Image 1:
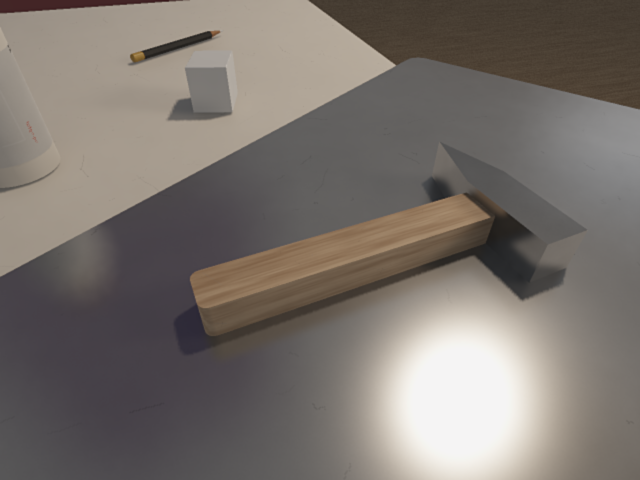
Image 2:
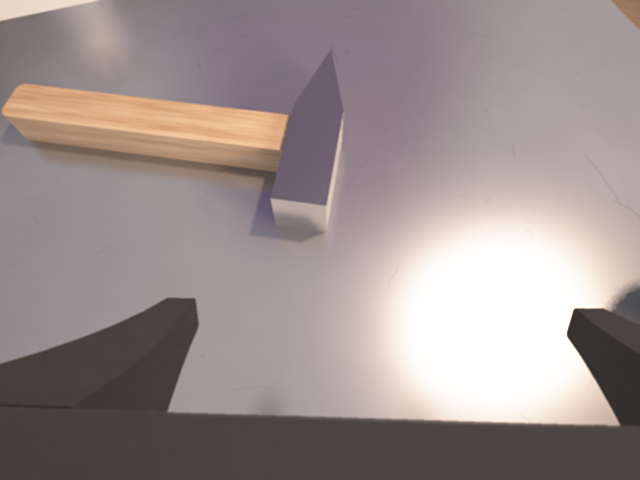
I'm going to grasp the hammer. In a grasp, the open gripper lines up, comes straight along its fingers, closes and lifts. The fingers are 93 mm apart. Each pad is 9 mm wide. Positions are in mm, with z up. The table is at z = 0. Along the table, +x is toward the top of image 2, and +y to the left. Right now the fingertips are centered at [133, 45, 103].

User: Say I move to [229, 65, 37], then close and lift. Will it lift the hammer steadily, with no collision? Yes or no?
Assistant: No

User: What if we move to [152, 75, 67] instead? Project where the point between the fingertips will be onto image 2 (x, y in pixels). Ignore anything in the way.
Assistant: [279, 290]

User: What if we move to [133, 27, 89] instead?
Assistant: [440, 330]

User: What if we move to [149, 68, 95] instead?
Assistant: [294, 269]

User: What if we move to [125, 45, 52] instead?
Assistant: [365, 379]
